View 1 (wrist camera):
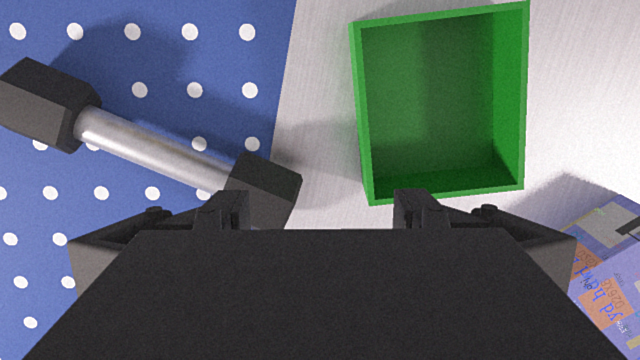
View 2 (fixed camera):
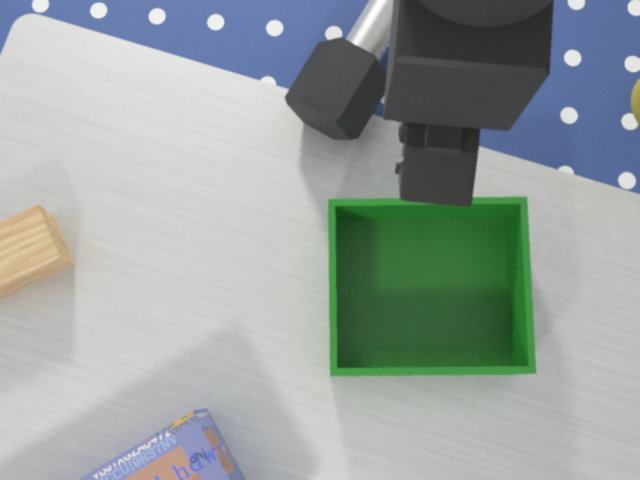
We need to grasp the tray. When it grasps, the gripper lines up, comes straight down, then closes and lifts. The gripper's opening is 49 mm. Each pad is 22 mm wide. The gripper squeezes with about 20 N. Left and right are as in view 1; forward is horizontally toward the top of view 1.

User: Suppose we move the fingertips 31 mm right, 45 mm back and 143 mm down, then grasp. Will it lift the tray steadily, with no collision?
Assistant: No.

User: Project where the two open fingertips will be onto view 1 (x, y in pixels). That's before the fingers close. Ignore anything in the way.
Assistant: (330, 197) and (401, 196)

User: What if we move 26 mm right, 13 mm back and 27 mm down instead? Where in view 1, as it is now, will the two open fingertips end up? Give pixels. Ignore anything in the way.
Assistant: (324, 223) and (442, 222)

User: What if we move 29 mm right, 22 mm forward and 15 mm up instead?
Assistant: (335, 172) and (500, 170)

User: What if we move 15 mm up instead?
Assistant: (243, 239) and (399, 238)

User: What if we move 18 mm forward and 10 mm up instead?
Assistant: (243, 180) and (400, 179)
